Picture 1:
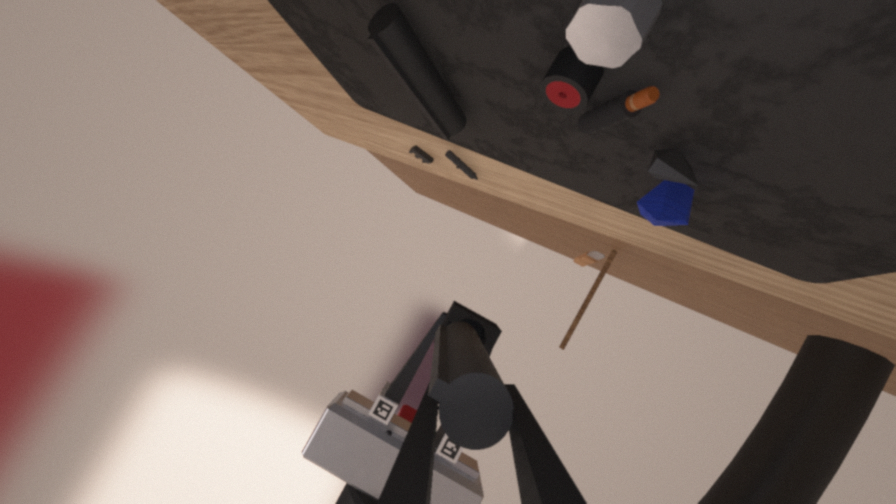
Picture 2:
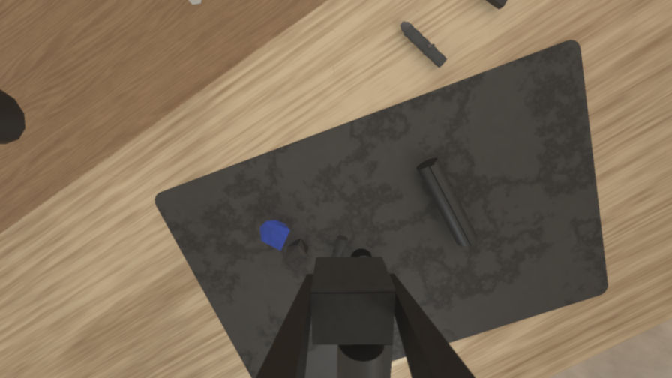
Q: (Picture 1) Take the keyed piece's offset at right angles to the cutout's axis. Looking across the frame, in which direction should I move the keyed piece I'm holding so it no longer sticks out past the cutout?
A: To the right.
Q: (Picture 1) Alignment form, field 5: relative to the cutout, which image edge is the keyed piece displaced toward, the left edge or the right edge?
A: Left edge
